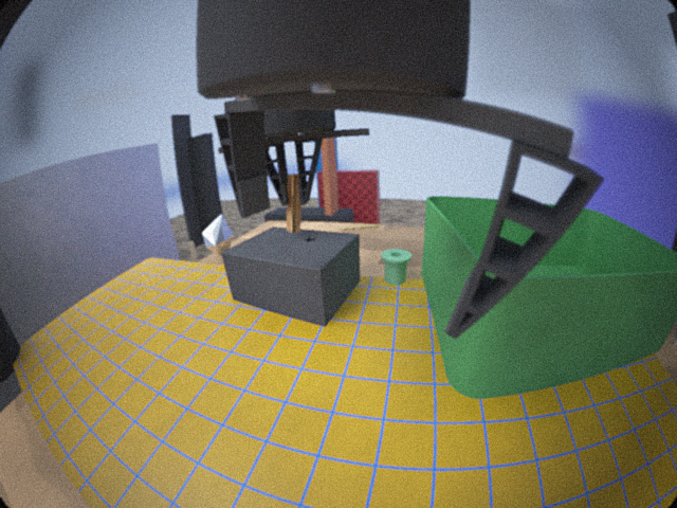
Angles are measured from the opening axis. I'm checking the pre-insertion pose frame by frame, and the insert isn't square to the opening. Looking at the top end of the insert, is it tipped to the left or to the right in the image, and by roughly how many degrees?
To the right, about 7°
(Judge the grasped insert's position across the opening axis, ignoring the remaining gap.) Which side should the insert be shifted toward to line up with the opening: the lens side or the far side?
the lens side
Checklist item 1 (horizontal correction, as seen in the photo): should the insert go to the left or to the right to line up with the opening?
Right
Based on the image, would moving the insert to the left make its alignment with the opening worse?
Yes
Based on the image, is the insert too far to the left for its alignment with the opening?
Yes
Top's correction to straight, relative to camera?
5° away from the camera.
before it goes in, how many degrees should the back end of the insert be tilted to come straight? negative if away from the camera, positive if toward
-5°
